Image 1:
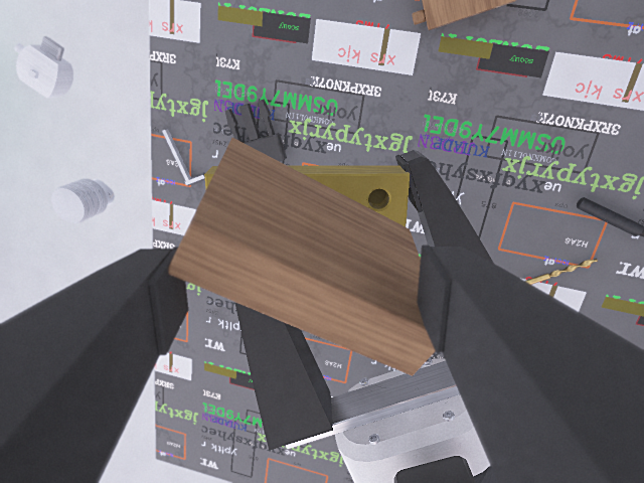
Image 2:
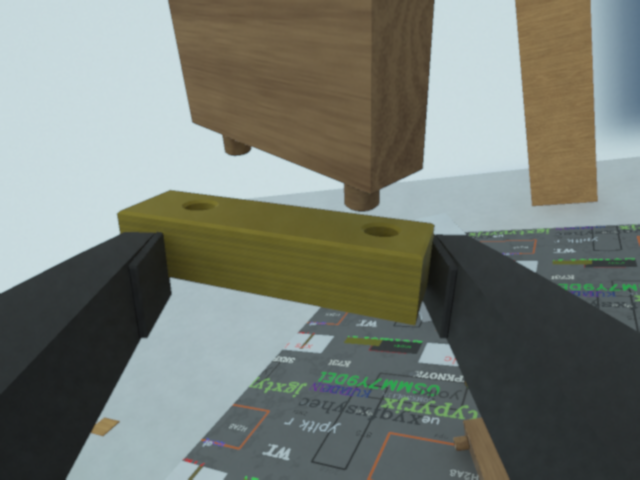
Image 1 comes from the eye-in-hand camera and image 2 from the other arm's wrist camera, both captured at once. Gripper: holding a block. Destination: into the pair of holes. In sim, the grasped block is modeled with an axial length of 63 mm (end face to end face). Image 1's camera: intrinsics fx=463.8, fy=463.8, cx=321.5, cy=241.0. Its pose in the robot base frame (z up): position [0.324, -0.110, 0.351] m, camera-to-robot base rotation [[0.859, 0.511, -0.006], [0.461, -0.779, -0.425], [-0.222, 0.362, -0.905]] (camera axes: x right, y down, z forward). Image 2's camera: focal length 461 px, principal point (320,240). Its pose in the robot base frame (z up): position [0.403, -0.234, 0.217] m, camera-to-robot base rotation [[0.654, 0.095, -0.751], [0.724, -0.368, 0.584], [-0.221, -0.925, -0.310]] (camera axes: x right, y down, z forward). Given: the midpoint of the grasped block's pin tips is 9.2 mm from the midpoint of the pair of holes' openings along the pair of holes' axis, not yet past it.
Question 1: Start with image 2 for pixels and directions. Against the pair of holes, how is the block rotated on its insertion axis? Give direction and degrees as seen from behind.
Clockwise 29°
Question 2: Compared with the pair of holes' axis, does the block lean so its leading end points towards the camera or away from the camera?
away
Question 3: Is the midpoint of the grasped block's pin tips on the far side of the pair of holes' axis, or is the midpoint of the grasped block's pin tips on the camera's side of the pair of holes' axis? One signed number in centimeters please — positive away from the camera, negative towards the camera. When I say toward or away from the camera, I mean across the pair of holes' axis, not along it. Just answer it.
+0.45
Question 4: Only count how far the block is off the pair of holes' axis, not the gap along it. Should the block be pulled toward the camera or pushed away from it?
pulled
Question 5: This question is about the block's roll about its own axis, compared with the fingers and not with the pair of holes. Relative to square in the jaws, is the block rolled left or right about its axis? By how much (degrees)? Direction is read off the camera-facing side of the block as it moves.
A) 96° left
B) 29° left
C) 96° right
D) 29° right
B
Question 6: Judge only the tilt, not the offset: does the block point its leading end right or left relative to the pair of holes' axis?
right
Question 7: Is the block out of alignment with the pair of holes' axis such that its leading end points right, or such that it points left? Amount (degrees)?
5° right
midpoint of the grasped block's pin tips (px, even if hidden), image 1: (314,193)
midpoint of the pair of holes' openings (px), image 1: (315,199)
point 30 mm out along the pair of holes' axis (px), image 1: (316,225)
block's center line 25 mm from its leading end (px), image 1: (314,228)
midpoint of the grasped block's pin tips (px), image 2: (291,174)
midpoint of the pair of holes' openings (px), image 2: (285,216)
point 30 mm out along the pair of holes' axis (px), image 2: (283,86)
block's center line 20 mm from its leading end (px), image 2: (284,91)
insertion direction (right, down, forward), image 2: [-0.02, 0.93, 0.38]
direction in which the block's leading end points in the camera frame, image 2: [0.05, 0.85, 0.52]
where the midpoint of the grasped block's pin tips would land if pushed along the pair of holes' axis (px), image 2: (291,210)
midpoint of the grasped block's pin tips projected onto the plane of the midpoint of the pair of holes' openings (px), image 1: (314,187)
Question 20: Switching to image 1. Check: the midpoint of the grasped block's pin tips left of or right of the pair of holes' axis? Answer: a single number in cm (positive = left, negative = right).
+0.02
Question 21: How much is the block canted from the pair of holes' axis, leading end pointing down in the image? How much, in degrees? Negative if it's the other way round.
-10
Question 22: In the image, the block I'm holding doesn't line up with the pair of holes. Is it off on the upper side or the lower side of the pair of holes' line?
upper
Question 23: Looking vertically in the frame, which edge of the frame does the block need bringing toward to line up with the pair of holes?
The bottom edge
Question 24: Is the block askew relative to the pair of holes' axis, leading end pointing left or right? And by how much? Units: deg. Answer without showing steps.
1° right
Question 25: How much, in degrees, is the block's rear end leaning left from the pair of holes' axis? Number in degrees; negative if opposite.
+1
